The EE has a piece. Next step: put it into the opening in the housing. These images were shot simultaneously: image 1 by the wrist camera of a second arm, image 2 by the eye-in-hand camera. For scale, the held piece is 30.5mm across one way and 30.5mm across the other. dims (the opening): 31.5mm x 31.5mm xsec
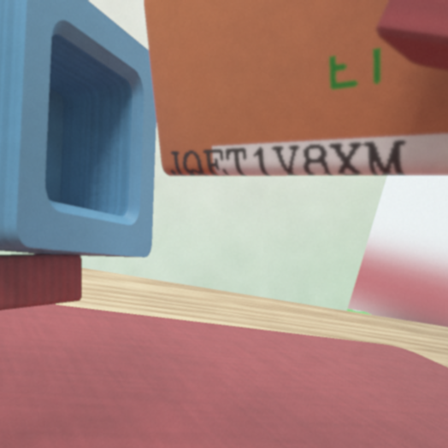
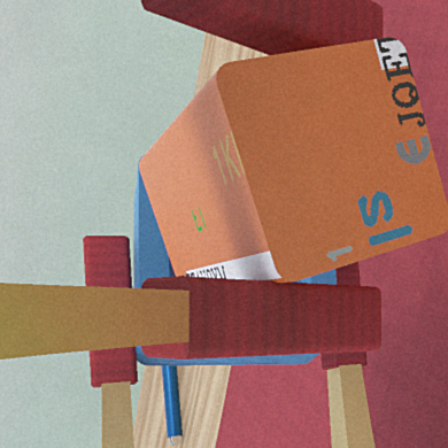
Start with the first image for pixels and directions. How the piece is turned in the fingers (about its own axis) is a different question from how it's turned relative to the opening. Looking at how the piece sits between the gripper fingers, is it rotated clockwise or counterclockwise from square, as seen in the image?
Counterclockwise

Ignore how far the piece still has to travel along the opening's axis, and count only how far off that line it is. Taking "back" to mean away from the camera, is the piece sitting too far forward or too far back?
too far back

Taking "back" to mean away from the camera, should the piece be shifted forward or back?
forward

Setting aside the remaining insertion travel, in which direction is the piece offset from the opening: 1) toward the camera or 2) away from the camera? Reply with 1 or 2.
2

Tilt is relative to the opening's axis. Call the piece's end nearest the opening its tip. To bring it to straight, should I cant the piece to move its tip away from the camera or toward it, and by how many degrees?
Tip toward the camera, 17°

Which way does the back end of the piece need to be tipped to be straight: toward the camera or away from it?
The back end needs to be tipped away from the camera.

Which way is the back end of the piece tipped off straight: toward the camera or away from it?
The back end is tipped toward the camera.

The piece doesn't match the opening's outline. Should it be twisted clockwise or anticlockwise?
clockwise

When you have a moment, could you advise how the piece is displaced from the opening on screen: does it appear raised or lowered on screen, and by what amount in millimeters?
Raised, 6.8 mm

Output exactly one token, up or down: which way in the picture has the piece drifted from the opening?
up
